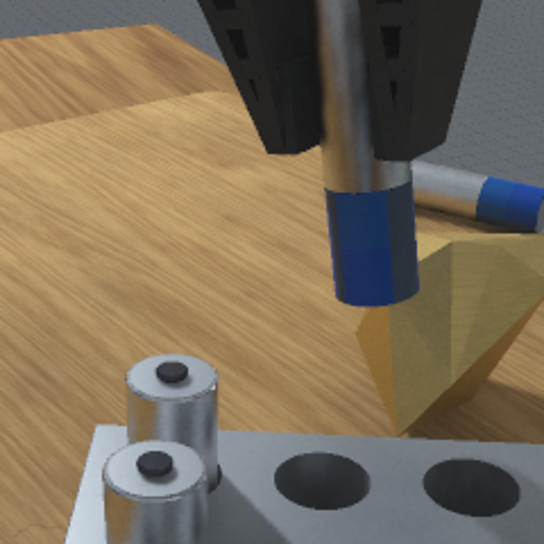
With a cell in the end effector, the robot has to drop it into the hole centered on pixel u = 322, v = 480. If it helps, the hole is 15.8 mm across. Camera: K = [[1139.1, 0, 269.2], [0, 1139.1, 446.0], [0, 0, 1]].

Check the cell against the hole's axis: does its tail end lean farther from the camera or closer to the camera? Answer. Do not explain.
farther
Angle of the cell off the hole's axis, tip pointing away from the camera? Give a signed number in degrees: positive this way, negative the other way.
-5.8
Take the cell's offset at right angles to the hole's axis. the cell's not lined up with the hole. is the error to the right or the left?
to the right
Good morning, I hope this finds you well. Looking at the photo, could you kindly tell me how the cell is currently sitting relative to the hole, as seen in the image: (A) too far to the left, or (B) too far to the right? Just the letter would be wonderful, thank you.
B
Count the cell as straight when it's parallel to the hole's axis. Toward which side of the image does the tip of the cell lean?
Right
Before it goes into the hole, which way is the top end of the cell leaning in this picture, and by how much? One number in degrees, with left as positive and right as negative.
9.8°
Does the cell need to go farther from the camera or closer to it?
Closer to the camera, by 26 mm.
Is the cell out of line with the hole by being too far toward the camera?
No
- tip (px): x=377, y=292
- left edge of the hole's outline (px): x=274, y=475
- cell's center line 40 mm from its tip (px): x=356, y=47
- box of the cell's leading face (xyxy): [335, 278, 419, 308]
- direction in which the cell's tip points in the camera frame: [0.12, 0.88, 0.46]
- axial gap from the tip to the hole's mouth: 22 mm
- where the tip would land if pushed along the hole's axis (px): x=366, y=400
